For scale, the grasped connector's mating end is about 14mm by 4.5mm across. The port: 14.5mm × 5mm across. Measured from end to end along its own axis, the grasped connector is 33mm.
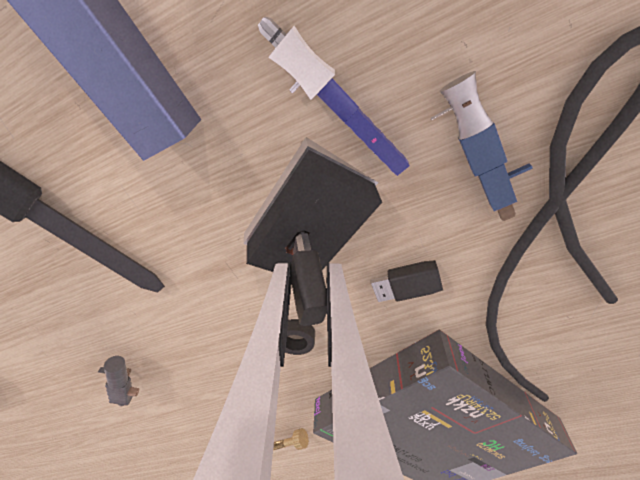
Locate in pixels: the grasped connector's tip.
(299, 243)
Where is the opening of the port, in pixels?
(296, 242)
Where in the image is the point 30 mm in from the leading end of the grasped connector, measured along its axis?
(312, 309)
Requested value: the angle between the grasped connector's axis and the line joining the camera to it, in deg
54.7°
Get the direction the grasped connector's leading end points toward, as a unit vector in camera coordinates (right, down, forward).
[-0.19, -0.79, 0.58]
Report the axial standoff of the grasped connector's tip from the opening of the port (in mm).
3 mm
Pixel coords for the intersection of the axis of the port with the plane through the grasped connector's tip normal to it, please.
(296, 246)
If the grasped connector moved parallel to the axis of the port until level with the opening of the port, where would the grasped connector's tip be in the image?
(299, 239)
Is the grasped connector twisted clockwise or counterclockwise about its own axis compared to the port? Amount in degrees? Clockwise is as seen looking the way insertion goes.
Counterclockwise, 24.4°
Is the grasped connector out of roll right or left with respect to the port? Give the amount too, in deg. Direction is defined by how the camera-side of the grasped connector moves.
Left, 24.4°
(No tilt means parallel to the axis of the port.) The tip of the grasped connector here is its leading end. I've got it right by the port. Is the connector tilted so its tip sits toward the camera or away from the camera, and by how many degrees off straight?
Tip toward the camera, 10.6°
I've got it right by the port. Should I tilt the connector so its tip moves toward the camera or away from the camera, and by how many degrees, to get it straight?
Tip away from the camera, 10.6°
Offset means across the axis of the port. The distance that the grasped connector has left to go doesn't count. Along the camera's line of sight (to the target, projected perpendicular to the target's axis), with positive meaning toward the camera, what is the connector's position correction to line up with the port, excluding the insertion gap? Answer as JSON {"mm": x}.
{"mm": -2}
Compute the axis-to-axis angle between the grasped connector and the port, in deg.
11.2°
